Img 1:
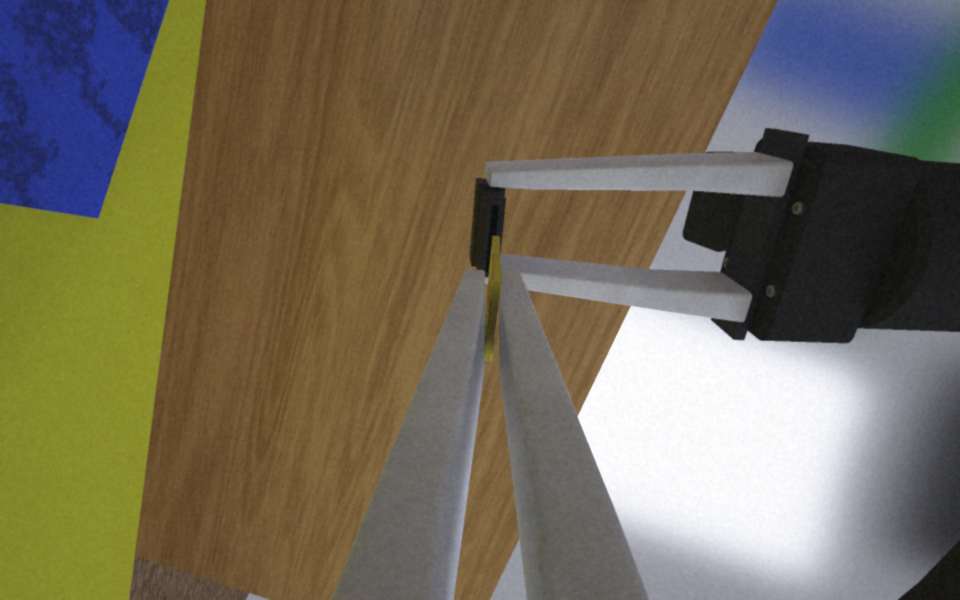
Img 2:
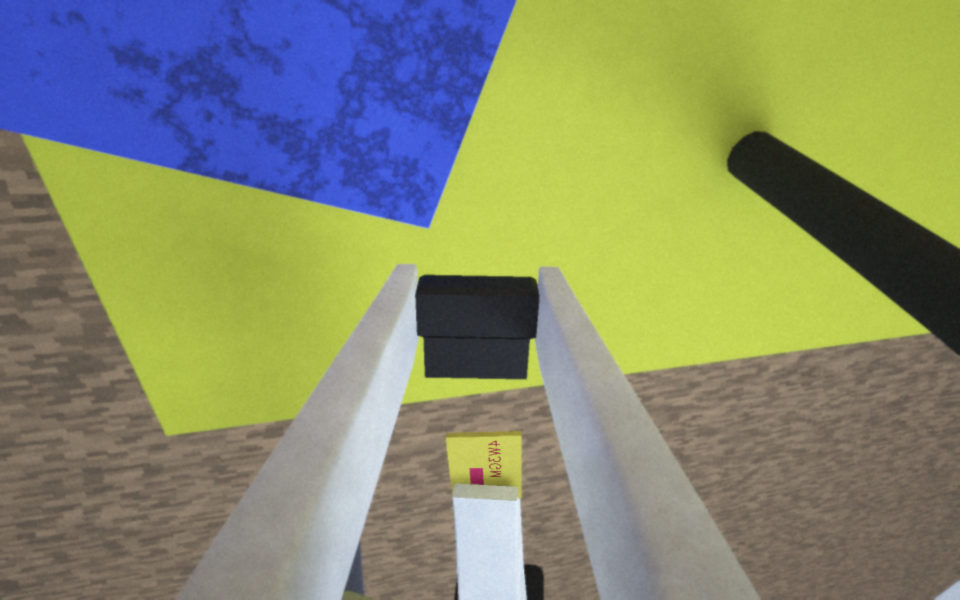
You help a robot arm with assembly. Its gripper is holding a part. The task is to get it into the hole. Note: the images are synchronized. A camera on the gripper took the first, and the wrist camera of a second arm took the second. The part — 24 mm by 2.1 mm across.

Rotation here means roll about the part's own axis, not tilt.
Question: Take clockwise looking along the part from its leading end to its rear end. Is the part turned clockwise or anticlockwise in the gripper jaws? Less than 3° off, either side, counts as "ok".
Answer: Anticlockwise

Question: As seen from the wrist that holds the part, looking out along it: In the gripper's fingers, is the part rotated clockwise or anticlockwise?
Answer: Clockwise

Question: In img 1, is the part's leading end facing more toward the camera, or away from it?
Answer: Away
